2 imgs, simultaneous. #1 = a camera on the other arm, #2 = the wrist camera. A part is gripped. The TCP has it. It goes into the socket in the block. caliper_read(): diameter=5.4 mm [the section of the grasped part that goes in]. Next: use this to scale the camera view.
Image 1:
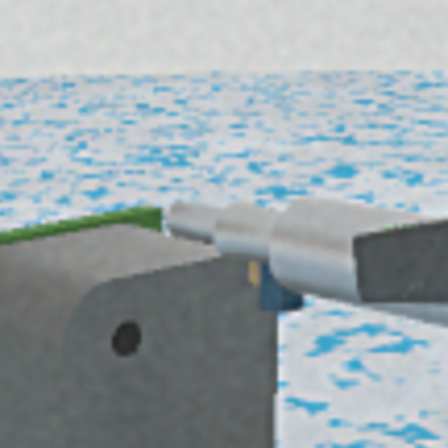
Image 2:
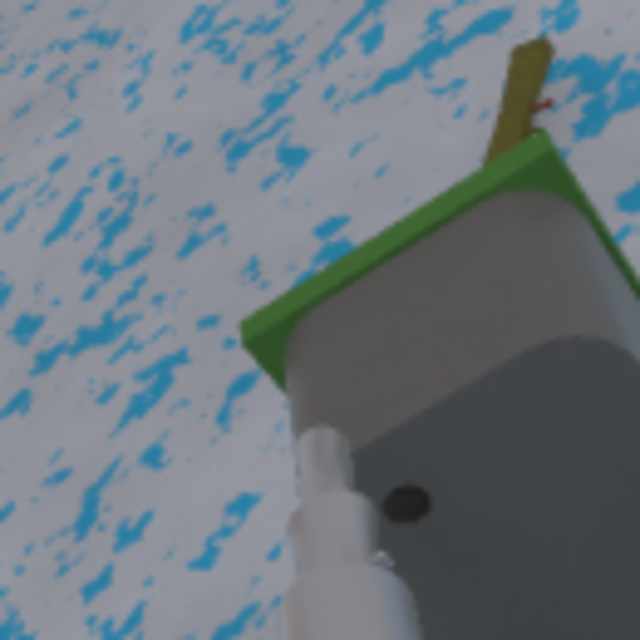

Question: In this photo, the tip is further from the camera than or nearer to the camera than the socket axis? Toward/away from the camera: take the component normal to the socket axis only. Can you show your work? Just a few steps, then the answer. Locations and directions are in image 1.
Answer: Image 1: tip at (179, 218), socket at (127, 339)
Image 2: tip at (321, 448), socket at (407, 506)
Let g be the gap along the axis, d the offset away from image 1's camera, and s the offset downward in image 1
s ≈ -19.0 mm
In image 1 it looks 1.4 mm out along the axis: 0.63 g + 0.78 d + 0.05 s = 1.4
In image 2 it looks -7.3 mm across the axis (right is positive): 1.0 d + 0.04 s = -7.3
Solving: g = 11.8 mm, d = -6.5 mm
=> Nearer
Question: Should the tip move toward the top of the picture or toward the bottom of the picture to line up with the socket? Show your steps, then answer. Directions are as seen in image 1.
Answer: Tip at (179, 218), socket at (127, 339)
Gap along the axis ≈ 11.7 mm
Pushed straight in, it lands at (130, 207)
Its miss has a component of 128.0 px toward the top of the picture
Scale that way ≈ 6.75 px/mm
Offset = 128.0 / 6.75 = 19.0 mm
=> Down
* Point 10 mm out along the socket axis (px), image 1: (167, 353)
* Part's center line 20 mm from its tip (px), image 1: (274, 238)
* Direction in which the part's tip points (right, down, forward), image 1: [-0.56, -0.28, 0.78]
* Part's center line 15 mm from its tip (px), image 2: (335, 541)
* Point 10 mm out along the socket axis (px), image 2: (417, 563)
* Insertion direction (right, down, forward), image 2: [-0.13, -0.69, 0.71]
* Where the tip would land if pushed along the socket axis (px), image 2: (312, 380)
